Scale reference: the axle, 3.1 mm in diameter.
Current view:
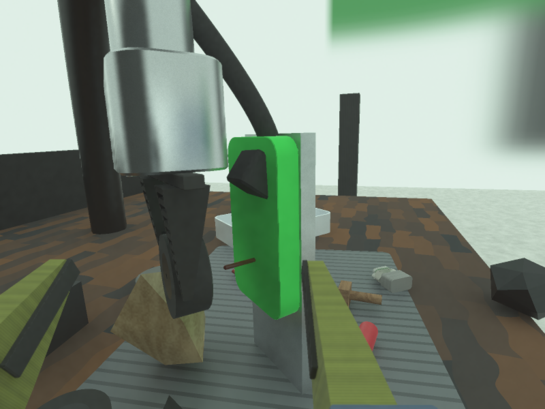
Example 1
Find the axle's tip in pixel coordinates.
[223, 267]
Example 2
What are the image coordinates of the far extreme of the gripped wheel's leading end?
[193, 271]
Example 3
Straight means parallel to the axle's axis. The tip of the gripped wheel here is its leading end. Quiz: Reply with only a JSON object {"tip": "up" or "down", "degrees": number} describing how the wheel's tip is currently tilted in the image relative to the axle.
{"tip": "down", "degrees": 3}
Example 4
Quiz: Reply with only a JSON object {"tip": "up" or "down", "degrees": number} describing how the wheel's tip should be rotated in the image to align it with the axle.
{"tip": "up", "degrees": 3}
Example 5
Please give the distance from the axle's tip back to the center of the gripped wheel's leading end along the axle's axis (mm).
15.1 mm
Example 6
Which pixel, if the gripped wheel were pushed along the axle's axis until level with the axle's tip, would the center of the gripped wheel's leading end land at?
[223, 262]
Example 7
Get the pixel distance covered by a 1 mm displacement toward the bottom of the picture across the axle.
1.6
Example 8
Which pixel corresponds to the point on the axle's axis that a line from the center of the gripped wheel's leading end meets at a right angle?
[201, 273]
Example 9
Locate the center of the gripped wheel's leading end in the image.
[201, 268]
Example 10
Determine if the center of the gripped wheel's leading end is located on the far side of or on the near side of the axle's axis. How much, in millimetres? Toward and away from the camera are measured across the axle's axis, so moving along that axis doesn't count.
near side, 1.3 mm
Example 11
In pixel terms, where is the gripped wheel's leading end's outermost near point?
[211, 265]
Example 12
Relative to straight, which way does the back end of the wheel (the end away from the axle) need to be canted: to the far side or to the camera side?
Camera side
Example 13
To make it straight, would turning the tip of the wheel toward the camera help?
No
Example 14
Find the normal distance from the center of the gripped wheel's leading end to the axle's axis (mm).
3.5 mm
